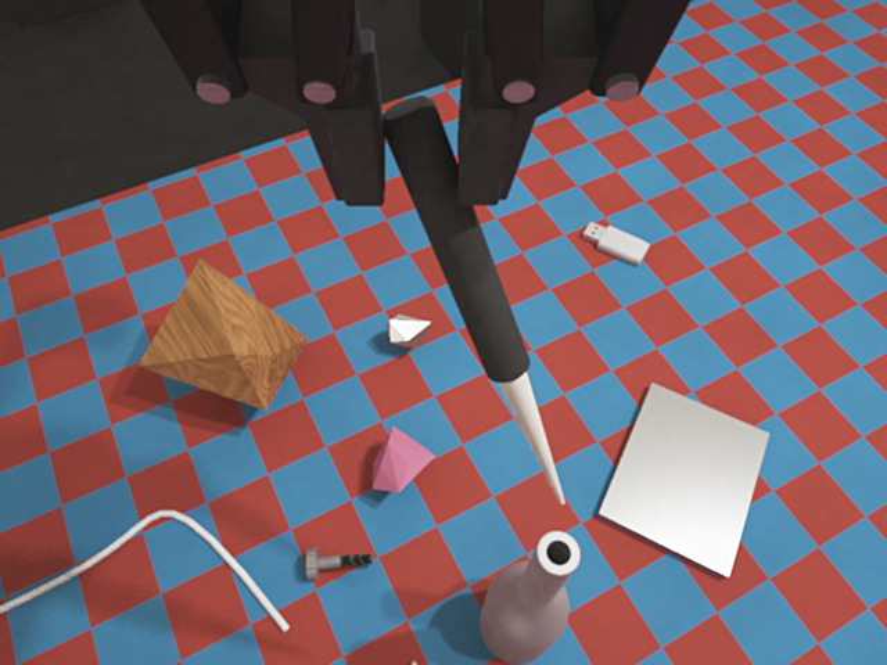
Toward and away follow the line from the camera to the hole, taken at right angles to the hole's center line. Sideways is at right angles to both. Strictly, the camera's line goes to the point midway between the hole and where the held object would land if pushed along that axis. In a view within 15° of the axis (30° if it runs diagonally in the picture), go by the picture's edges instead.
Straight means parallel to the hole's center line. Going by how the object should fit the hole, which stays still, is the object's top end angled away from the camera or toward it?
The top end is angled 6 degrees away from the camera.
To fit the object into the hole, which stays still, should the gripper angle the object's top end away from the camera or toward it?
Angle the top end 6 degrees toward the camera.
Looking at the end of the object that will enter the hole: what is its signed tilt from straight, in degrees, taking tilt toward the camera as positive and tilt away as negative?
6°
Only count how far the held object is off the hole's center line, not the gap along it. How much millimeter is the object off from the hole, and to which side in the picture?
6.1 mm to the left
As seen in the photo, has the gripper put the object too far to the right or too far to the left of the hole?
It has put it too far to the left.
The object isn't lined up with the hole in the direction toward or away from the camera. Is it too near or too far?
Too far
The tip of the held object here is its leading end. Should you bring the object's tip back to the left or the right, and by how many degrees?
The left, 28°
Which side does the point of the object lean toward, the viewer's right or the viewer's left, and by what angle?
The viewer's right, 28°
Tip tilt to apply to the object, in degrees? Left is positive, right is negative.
+28°
